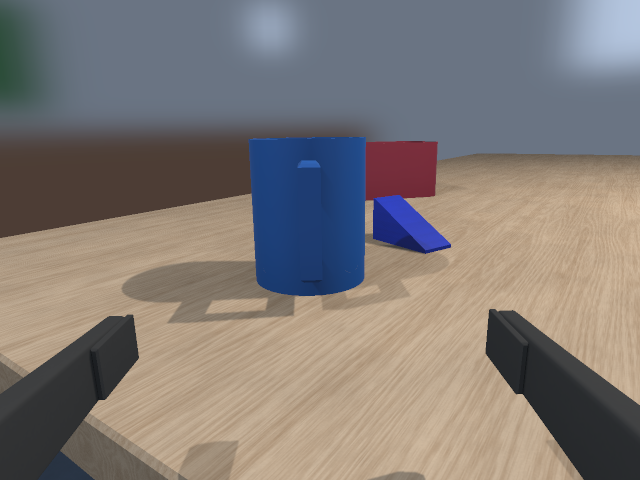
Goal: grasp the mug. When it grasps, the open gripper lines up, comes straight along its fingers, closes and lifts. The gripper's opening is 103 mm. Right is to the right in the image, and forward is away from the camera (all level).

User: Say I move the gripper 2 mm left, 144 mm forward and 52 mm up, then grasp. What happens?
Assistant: It slips out as the fingers close.

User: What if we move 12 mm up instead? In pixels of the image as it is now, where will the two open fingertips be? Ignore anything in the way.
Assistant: (131, 298) and (489, 293)

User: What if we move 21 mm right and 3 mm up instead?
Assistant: (206, 324) and (559, 319)

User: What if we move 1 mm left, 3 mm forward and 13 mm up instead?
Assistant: (133, 292) and (484, 287)
